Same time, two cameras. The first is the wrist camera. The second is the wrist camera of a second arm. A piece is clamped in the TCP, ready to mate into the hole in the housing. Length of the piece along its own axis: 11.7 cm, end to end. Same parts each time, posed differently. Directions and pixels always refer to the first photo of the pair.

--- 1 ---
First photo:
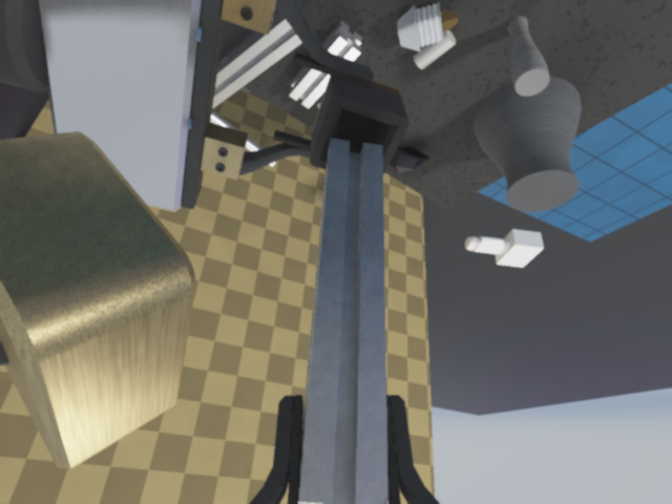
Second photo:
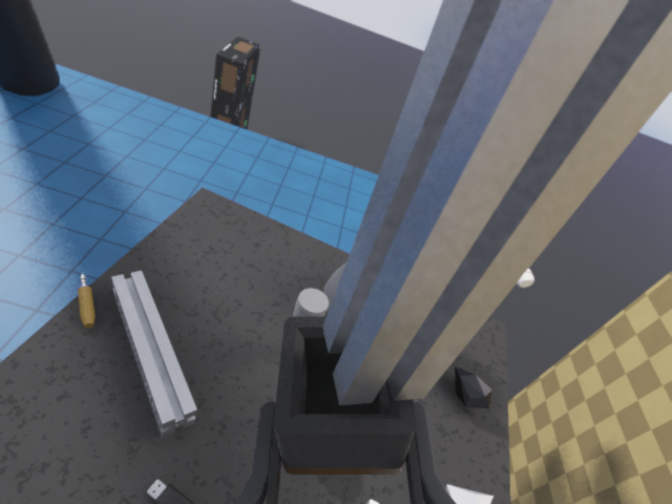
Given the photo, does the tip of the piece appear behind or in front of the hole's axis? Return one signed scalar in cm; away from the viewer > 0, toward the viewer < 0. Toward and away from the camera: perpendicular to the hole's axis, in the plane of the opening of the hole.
0.57

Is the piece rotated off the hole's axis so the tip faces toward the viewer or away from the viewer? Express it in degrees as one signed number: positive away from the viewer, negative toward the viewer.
-12.6

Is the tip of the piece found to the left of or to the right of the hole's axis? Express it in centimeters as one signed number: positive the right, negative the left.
-0.27

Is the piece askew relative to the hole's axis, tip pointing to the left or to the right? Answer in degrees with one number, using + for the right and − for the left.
4.9
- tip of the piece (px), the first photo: [352, 161]
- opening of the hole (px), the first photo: [357, 143]
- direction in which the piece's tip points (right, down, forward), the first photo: [0.06, -0.84, 0.54]

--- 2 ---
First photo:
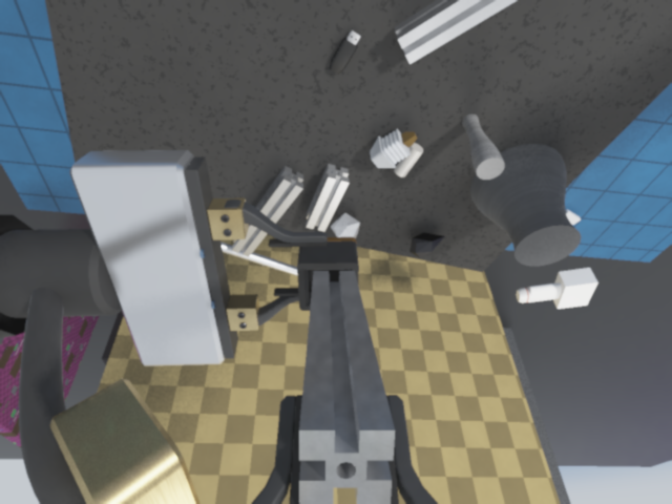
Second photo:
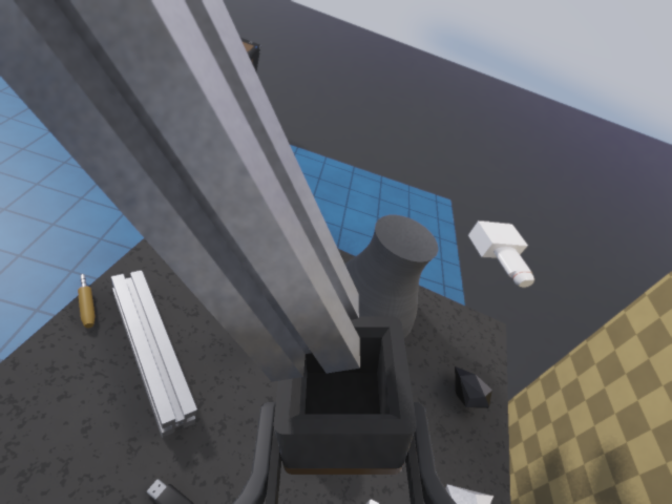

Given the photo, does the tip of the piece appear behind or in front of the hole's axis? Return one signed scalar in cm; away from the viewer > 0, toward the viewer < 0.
-0.62

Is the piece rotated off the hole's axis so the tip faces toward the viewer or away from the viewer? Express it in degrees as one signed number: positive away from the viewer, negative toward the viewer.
19.1

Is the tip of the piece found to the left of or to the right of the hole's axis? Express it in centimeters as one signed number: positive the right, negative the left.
0.28

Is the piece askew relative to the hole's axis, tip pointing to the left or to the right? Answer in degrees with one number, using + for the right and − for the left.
-0.7
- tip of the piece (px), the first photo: [333, 290]
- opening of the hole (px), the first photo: [328, 288]
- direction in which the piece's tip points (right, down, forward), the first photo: [-0.02, -0.25, 0.97]

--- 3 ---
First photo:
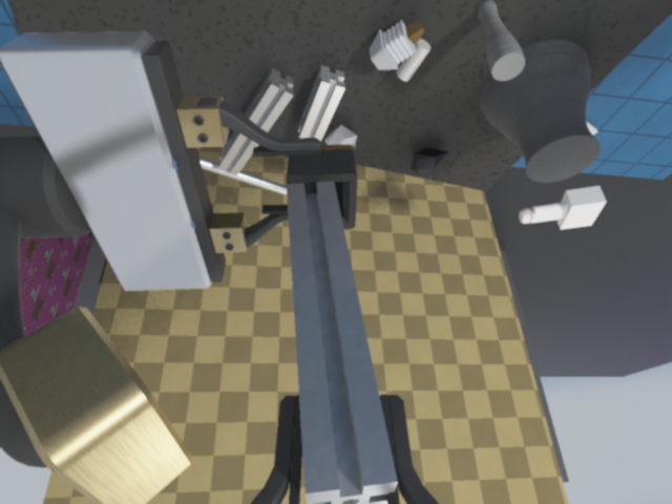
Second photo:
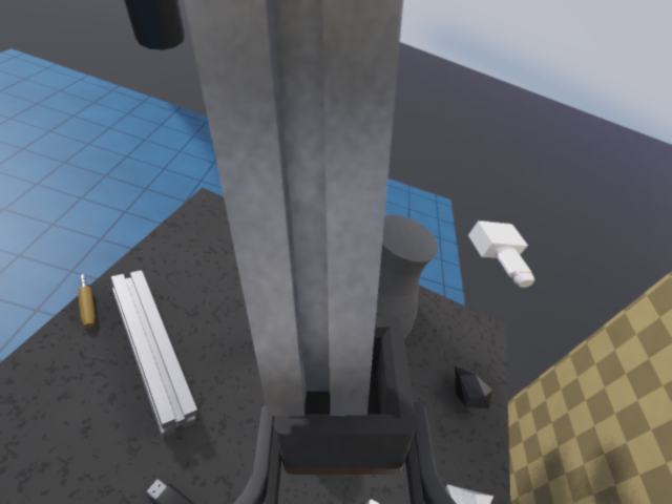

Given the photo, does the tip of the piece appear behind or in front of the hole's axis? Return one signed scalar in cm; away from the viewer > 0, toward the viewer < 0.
-0.56

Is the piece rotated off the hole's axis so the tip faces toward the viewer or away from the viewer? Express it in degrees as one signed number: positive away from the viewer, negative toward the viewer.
0.5

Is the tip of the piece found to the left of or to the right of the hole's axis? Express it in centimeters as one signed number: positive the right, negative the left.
-0.51

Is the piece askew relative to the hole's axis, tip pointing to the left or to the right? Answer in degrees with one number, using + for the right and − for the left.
-5.2
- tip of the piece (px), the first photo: [311, 202]
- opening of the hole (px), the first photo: [322, 203]
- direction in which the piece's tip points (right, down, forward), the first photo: [-0.12, -0.69, 0.72]

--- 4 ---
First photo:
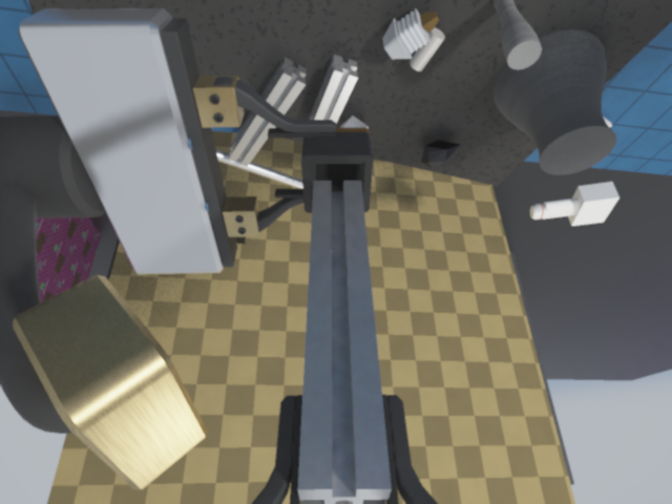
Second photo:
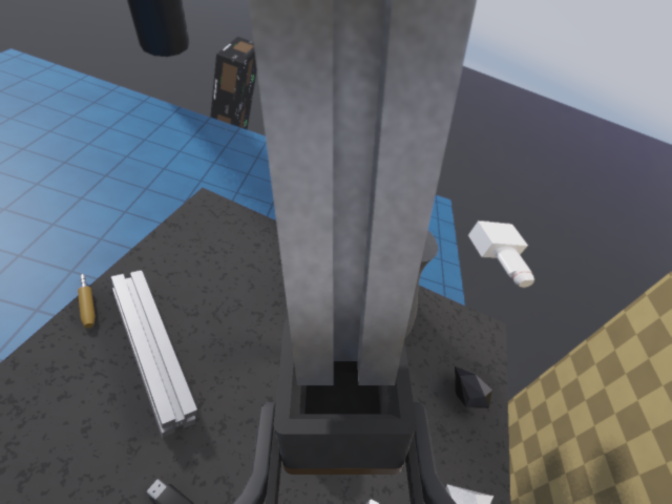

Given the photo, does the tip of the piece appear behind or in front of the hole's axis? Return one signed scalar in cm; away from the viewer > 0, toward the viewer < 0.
0.00

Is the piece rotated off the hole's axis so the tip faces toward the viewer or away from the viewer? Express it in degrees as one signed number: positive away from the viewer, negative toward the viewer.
0.0

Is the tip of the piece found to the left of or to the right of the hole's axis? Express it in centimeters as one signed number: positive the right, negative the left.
0.00

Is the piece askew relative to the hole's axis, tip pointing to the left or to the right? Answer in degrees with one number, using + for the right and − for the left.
0.0
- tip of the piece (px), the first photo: [337, 200]
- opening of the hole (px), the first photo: [336, 185]
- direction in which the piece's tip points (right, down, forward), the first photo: [-0.01, -0.70, 0.72]

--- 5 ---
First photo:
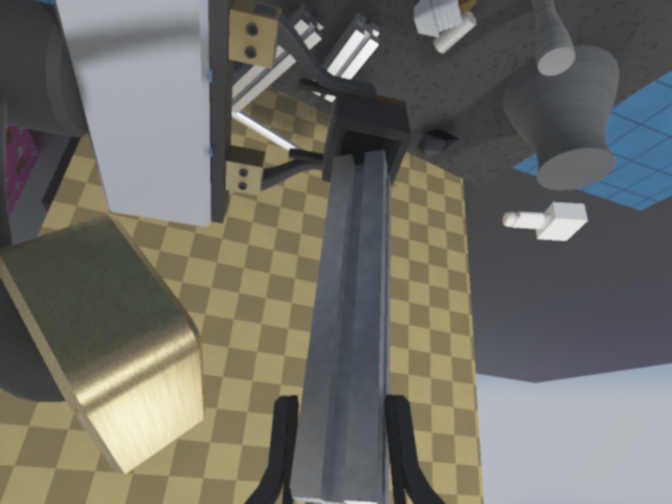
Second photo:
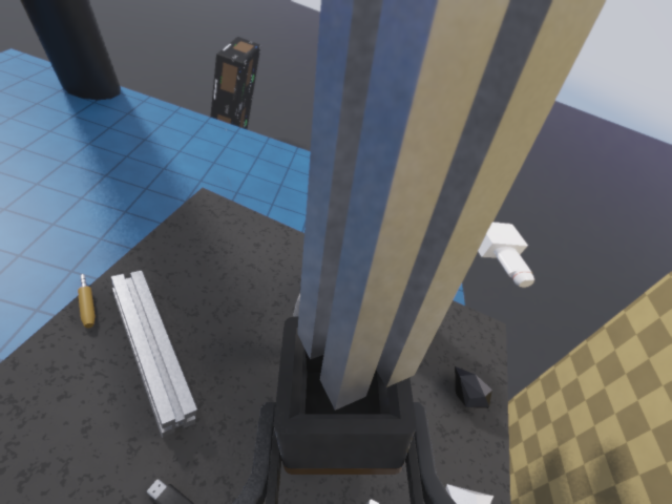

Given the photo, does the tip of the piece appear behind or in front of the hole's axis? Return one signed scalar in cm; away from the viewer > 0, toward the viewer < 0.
0.22

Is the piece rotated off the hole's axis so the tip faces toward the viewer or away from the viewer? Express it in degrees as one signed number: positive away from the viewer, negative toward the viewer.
-5.1

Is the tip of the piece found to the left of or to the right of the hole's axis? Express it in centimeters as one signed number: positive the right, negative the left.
-0.06

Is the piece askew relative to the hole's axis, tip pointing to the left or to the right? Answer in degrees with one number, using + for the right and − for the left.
3.5
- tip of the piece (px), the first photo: [363, 172]
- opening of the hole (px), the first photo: [364, 158]
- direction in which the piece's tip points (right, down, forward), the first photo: [0.09, -0.80, 0.59]
